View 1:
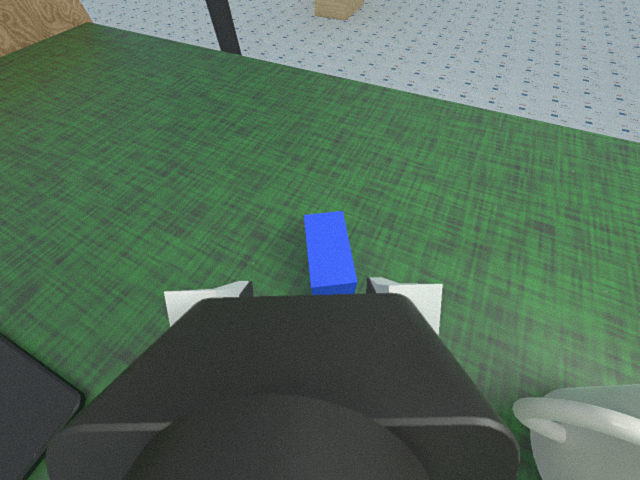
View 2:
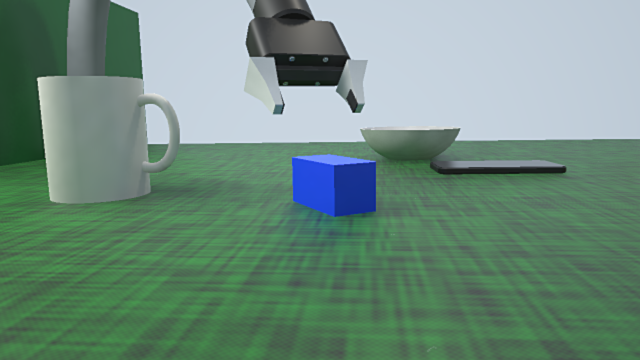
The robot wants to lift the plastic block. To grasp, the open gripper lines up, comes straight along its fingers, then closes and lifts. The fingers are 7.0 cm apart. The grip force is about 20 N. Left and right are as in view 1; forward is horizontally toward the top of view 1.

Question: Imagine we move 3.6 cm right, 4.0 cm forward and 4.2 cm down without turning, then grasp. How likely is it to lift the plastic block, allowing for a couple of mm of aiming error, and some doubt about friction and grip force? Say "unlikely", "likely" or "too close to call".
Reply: unlikely

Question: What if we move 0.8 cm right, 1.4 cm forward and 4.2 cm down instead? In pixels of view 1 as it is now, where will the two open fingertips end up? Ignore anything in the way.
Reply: (278, 291) and (367, 289)

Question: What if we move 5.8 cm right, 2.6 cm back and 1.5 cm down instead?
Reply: (347, 337) and (463, 334)
